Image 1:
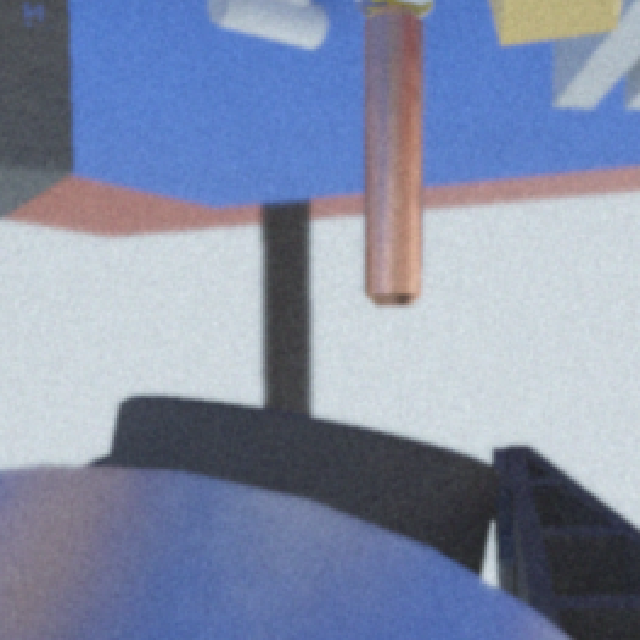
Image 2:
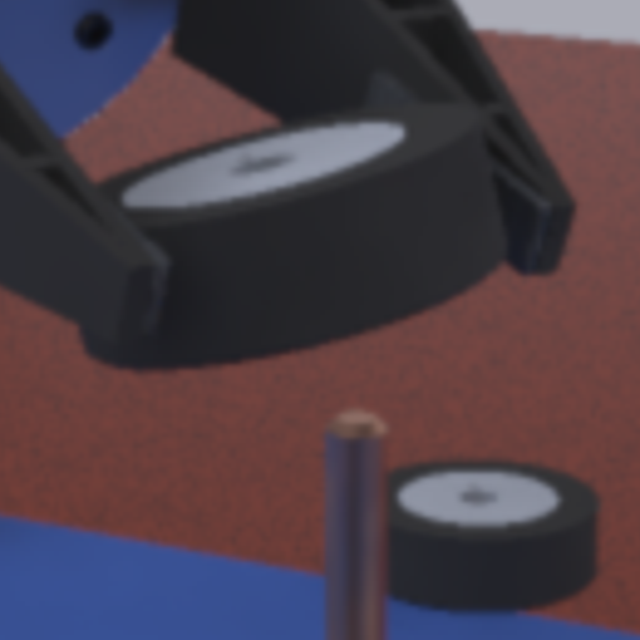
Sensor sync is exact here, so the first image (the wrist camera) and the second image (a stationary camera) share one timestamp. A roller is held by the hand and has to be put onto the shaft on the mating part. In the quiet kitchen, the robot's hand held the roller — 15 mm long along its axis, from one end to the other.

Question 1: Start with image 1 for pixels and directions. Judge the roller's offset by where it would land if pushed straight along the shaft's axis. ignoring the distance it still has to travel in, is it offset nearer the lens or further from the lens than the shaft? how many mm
further from the lens, 3 mm
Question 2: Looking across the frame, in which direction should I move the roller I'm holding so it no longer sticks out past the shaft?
To the right.
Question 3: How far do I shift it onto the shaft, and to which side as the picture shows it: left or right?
9 mm to the right
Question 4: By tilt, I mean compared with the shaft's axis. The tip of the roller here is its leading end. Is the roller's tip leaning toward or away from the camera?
It's leaning away from the camera.
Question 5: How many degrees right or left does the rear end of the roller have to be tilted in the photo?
10° right.
